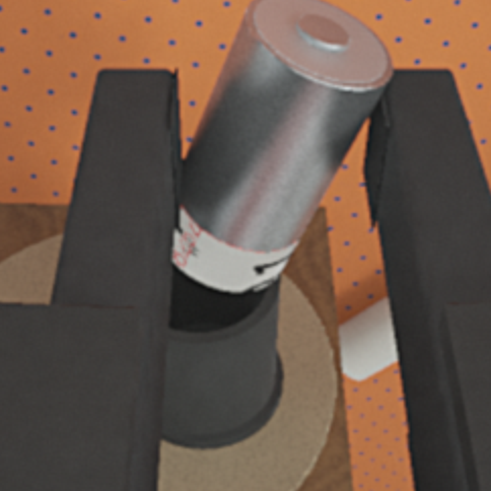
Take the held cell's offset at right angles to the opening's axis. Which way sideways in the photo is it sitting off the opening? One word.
right

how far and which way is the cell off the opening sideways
4.8 mm right

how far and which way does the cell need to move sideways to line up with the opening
4.8 mm left

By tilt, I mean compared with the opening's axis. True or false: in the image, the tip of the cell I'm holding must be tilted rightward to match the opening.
True

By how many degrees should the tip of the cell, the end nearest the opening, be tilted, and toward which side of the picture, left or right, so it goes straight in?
20° to the right
